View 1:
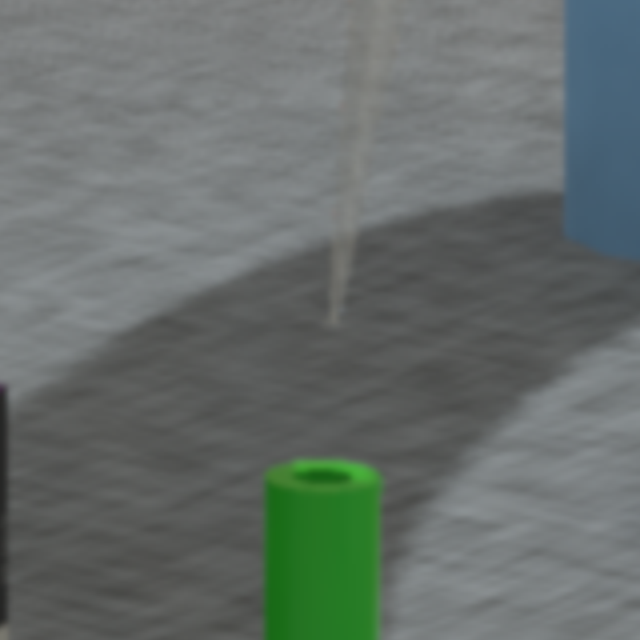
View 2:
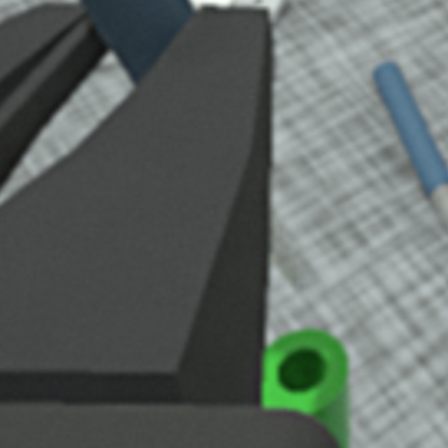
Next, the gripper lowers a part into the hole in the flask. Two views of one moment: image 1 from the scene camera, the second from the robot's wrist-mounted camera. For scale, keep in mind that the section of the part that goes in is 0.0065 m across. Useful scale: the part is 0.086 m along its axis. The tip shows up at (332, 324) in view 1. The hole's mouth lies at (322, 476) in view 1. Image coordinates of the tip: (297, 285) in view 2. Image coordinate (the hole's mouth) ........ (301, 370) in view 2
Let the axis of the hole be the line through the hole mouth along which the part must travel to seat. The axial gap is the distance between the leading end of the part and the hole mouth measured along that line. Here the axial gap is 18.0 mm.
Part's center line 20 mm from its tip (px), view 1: (357, 146)
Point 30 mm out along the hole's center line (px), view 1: (325, 214)
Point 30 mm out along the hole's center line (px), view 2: (293, 249)
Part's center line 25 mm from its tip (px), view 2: (247, 195)
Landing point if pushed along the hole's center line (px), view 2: (302, 355)
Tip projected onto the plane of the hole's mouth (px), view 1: (330, 481)

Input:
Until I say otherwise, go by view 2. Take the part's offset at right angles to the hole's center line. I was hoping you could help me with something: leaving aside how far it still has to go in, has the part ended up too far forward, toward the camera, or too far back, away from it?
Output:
back

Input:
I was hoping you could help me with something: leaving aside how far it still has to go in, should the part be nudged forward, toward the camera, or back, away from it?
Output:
forward

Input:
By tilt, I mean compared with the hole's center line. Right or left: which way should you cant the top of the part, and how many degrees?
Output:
Right, 11.1 degrees

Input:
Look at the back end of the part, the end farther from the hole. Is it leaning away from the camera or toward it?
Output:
Toward it

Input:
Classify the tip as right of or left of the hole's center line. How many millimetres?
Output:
0.2 mm right
